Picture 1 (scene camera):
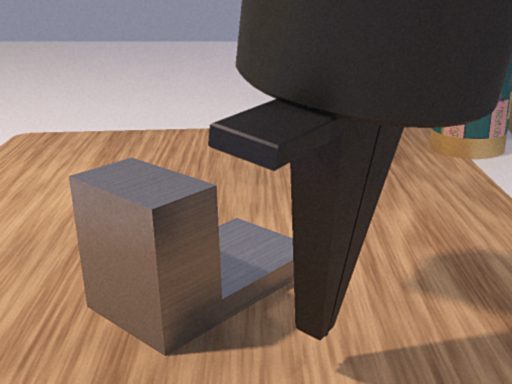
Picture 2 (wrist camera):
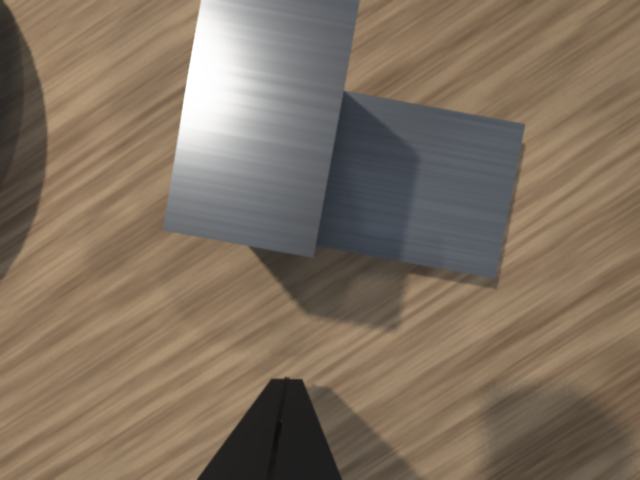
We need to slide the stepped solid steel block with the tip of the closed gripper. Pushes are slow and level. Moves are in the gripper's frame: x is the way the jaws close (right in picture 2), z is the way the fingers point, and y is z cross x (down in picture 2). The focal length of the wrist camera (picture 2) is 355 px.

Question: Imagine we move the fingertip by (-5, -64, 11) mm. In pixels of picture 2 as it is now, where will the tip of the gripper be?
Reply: (273, 191)

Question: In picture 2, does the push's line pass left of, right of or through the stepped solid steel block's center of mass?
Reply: Left of it

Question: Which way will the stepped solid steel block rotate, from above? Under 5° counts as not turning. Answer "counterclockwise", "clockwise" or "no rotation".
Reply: clockwise
